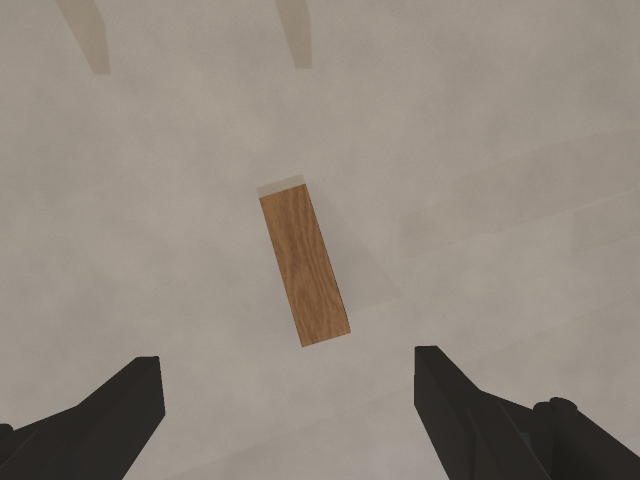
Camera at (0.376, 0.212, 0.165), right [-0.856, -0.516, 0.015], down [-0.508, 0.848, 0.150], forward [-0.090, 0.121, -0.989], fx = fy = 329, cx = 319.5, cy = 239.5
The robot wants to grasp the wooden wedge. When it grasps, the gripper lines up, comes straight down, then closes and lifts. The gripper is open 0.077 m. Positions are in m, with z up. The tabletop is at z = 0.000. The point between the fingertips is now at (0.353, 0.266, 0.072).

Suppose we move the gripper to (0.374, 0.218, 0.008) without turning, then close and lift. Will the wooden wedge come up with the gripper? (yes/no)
no

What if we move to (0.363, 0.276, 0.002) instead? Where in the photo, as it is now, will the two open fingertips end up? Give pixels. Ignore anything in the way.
(197, 313) and (347, 308)
